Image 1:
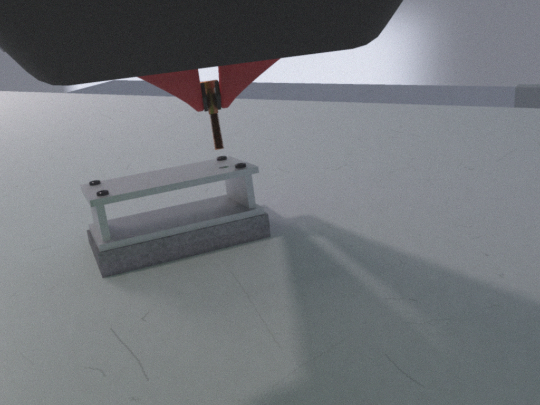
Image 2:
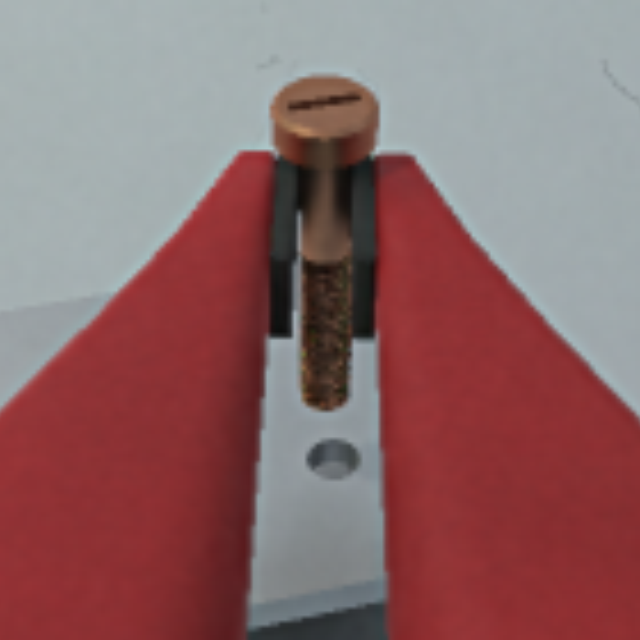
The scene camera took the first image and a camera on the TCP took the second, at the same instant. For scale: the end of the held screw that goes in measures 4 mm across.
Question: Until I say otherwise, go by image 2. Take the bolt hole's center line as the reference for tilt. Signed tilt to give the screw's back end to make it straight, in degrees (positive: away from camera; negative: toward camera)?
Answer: -3°
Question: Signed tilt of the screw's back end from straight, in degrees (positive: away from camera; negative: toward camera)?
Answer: +3°
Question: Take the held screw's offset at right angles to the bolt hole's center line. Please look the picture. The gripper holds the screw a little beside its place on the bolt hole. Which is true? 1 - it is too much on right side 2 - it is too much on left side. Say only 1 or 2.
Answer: 2
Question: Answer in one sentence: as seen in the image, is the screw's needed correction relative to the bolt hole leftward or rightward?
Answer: Its needed correction is rightward.
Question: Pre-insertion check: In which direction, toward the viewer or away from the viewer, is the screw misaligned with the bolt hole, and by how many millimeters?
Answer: Toward the viewer, 0.8 mm
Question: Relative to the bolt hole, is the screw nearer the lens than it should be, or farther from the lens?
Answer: Nearer
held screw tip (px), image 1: (219, 148)
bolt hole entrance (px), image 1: (223, 167)
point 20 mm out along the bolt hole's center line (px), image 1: (216, 118)
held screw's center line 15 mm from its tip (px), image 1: (213, 111)
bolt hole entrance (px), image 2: (333, 459)
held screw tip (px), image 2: (325, 394)
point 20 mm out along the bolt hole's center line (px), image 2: (337, 269)
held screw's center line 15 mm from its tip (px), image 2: (325, 240)
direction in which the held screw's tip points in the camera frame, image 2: [0.00, 0.86, 0.51]
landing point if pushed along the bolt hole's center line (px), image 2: (324, 466)
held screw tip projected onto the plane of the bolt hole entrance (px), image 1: (222, 167)
